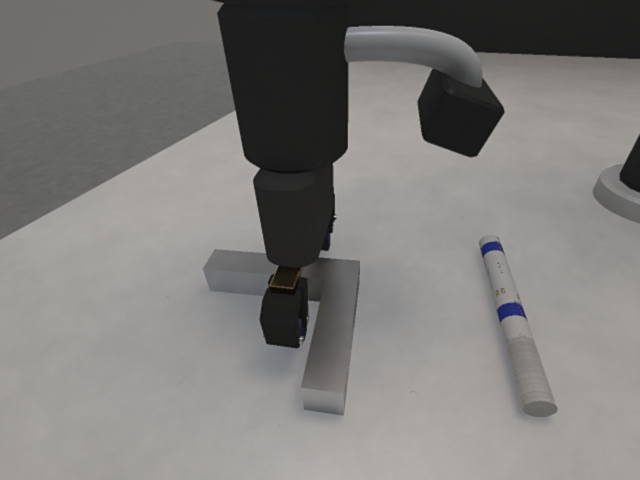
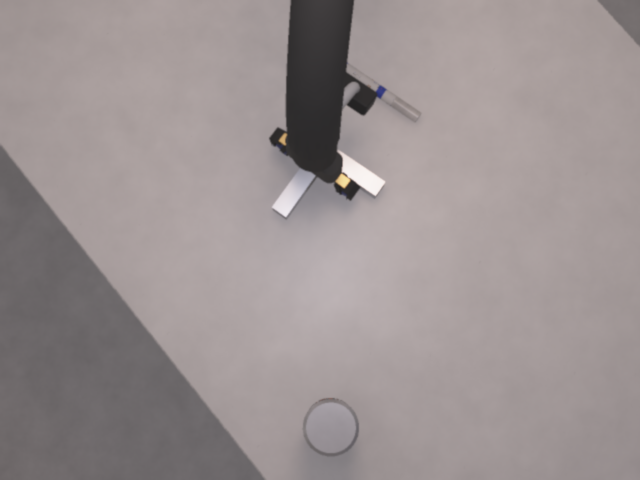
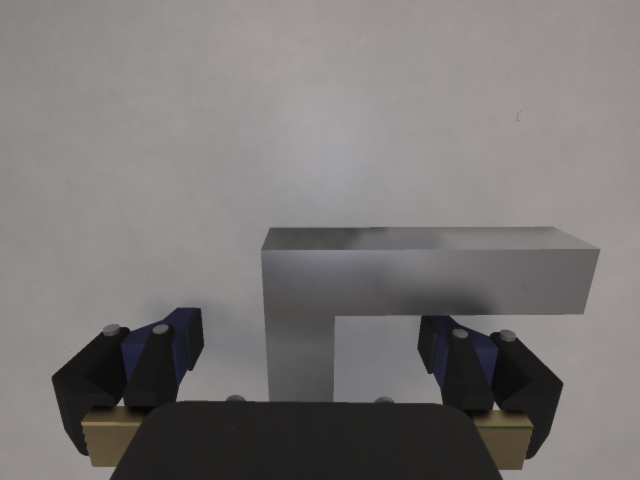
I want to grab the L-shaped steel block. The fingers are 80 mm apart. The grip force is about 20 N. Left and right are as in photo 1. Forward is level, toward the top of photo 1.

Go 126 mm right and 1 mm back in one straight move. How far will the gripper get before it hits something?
About 7 mm
